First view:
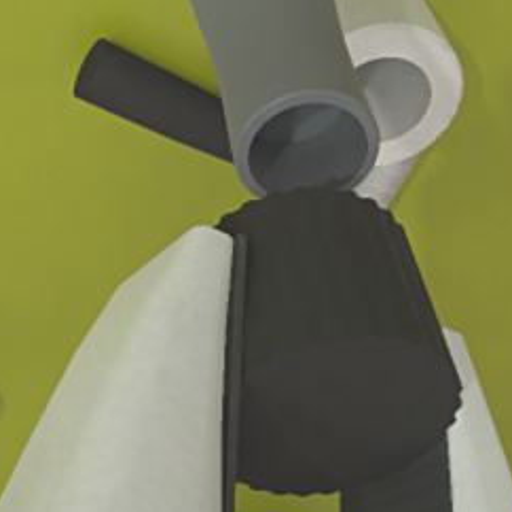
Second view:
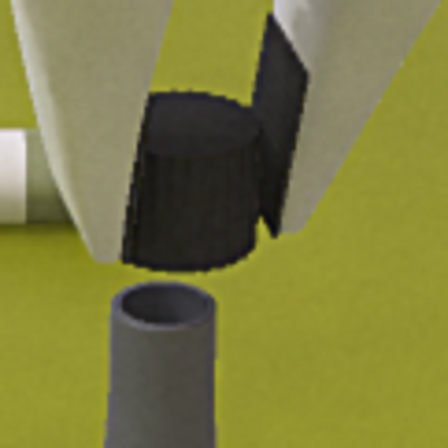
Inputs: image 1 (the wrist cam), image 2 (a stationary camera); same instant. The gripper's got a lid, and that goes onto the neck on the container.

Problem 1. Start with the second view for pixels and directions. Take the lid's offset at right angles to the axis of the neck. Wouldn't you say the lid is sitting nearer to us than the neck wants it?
Yes

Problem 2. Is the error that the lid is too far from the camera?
No

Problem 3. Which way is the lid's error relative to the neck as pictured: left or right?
Right

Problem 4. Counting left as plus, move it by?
1.9 mm
